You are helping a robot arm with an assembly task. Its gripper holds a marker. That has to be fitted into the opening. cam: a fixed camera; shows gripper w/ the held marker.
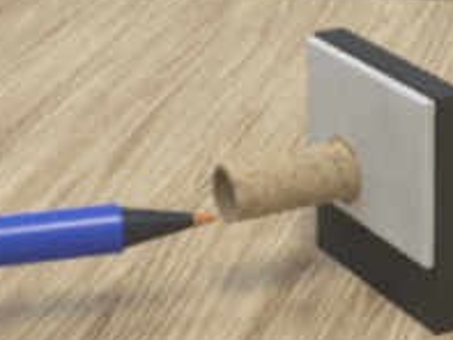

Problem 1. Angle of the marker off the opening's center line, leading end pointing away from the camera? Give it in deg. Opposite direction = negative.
-14.6

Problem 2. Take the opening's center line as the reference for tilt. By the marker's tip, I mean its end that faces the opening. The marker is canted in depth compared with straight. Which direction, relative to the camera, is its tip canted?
Toward the camera

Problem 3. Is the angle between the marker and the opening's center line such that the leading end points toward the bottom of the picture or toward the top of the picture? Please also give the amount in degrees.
down, 5.3 deg

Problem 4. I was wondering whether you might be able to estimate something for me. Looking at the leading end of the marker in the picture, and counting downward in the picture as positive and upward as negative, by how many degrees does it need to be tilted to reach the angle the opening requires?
-5.3°

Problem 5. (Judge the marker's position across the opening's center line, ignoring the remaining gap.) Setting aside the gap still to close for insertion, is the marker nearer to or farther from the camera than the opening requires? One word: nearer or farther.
farther

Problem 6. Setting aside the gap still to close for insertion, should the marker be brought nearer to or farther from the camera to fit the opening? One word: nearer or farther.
nearer

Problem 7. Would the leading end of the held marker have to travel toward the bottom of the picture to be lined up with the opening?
no

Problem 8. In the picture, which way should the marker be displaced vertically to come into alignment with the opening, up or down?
Up
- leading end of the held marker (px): (217, 217)
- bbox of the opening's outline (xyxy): [213, 168, 235, 219]
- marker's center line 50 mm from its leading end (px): (68, 234)
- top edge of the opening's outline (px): (219, 168)
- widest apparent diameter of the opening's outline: 52 px
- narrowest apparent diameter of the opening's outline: 20 px
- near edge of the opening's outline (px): (234, 191)
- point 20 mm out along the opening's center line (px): (169, 204)
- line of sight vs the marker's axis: 82.2 deg
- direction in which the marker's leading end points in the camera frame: [0.98, -0.09, 0.19]
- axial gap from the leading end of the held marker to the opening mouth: 2.6 mm
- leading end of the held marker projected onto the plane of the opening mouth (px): (224, 215)
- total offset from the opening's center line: 8.0 mm
